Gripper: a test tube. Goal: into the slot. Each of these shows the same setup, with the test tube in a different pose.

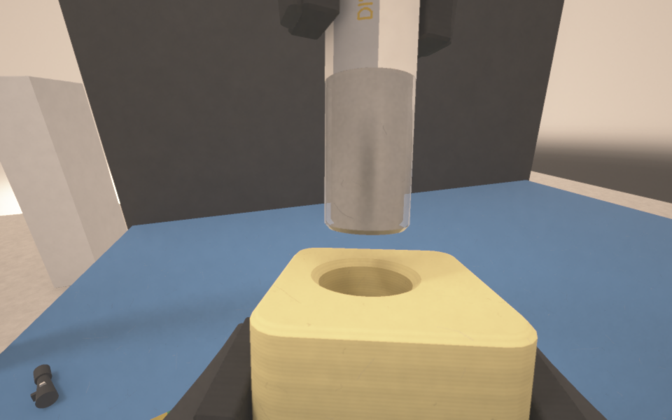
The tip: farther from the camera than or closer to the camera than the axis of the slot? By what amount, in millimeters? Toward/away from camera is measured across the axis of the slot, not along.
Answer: 0.0 mm
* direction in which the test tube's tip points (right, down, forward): [-0.01, 0.99, 0.13]
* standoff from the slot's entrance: 10.1 mm

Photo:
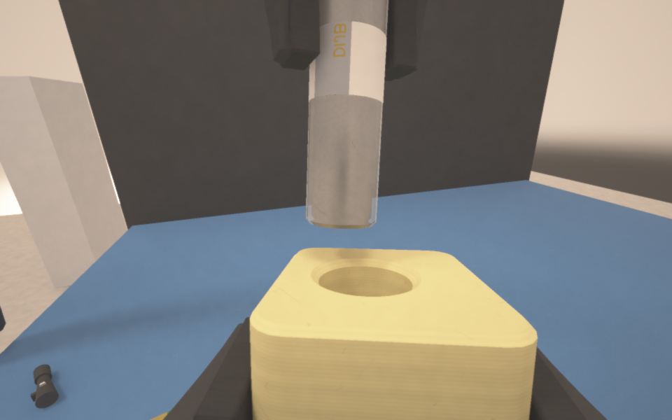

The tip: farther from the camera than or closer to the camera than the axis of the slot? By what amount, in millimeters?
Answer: 11.7 mm farther
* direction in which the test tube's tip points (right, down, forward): [-0.04, 0.99, 0.12]
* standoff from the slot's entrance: 8.8 mm

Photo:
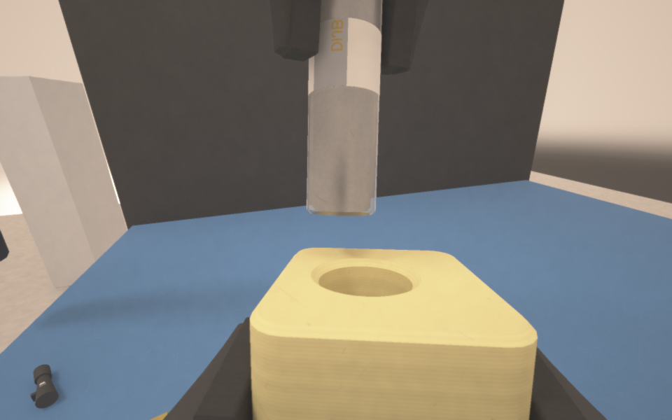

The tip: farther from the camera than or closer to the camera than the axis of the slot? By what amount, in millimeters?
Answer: 13.4 mm farther
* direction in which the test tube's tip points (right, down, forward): [-0.02, 1.00, 0.07]
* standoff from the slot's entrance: 11.0 mm

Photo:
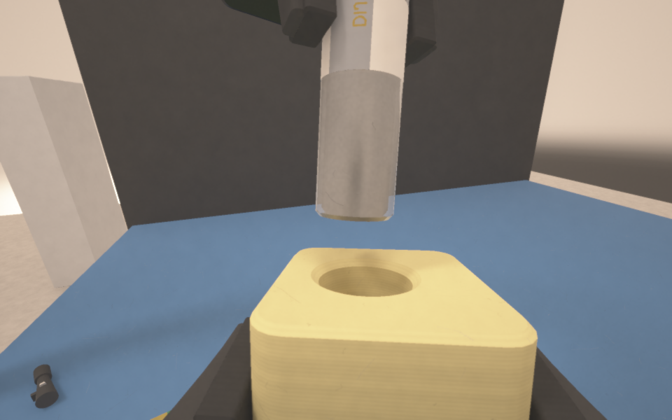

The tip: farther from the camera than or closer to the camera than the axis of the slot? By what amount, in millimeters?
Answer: 5.1 mm farther
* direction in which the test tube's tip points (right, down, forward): [-0.05, 0.99, 0.11]
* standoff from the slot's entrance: 11.5 mm

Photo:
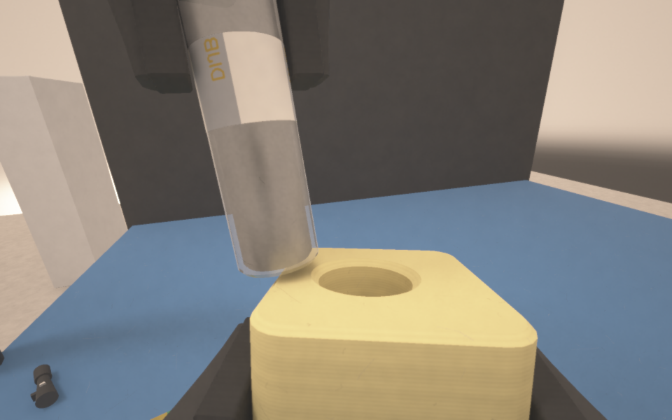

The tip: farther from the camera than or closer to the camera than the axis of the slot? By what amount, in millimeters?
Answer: 2.9 mm farther
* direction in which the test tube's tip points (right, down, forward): [0.15, 0.97, 0.19]
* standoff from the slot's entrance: 1.8 mm
